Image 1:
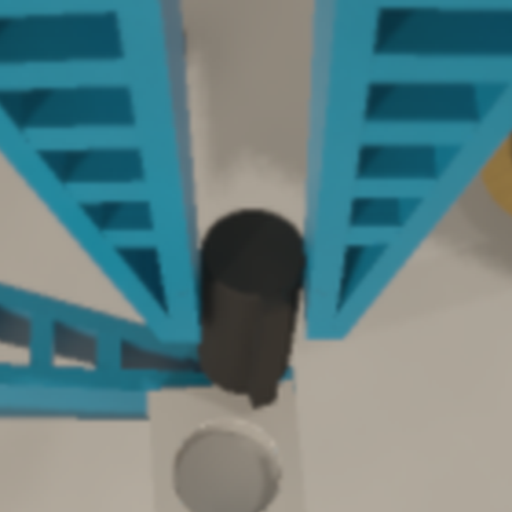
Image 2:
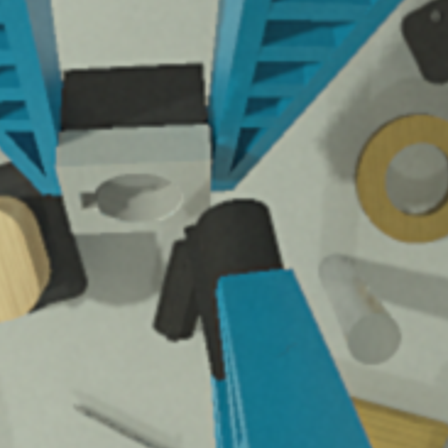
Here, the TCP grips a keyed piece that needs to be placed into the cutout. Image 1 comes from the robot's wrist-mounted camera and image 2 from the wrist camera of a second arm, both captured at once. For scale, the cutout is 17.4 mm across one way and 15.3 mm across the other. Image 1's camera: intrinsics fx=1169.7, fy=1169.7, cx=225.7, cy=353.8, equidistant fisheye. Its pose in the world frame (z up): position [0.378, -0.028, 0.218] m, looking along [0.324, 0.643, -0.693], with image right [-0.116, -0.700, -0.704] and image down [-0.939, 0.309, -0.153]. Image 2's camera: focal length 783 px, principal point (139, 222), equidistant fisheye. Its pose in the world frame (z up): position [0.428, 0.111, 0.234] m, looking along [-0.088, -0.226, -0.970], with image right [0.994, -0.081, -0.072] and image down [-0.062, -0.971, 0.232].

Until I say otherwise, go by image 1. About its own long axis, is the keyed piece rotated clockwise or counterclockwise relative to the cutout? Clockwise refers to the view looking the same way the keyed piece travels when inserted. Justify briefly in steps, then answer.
Across its tip, its midline runs from (203, 366) to (284, 343)
Matched to the cutout, that would run from (201, 356) to (286, 352)
So it's rolled about 14° counterclockwise
So: counterclockwise

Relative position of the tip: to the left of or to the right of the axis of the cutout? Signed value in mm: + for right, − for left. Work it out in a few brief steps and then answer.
Tip at (244, 354), cutout at (227, 471)
Gap along the axis ≈ 1.9 mm
Pushed straight in, it lands at (244, 358)
Its miss has a component of 17.9 px right
Scale that way ≈ 6.95 px/mm
Offset = 17.9 / 6.95 = 2.6 mm
So: 2.6

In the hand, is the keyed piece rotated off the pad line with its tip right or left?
left

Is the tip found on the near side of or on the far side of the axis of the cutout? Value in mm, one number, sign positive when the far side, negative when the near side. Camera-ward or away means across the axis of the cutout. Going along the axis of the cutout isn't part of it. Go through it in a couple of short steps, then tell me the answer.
Image 1: tip at (244, 354), cutout at (227, 471)
Image 2: tip at (232, 216), cutout at (137, 199)
Let g be the gap along the axis, d the offset away from image 1's camera, and s the offset to the right in image 1
s ≈ 2.6 mm
In image 1 it looks 16.8 mm out along the axis: 0.23 g + 0.97 d - 0.03 s = 16.8
In image 2 it looks 3.1 mm out along the axis: 0.83 g + 0.56 s = 3.1
Solving: g = 2.0 mm, d = 16.9 mm
So: 16.9

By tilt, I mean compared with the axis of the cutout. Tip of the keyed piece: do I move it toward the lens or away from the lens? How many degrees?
Away from the lens, 8°

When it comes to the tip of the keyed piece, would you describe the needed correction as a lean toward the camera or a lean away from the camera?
Away
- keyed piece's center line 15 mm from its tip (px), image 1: (249, 304)
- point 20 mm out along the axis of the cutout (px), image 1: (225, 435)
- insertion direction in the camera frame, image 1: [0.01, 0.33, 0.95]
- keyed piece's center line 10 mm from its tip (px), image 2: (244, 266)
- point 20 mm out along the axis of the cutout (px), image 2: (137, 302)
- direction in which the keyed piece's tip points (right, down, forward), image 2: [-0.14, -0.86, 0.49]
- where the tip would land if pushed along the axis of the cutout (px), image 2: (231, 207)

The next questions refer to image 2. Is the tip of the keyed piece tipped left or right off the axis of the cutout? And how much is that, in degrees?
left, 7 degrees

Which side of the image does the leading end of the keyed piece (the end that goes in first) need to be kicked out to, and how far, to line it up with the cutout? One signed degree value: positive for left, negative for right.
-7°
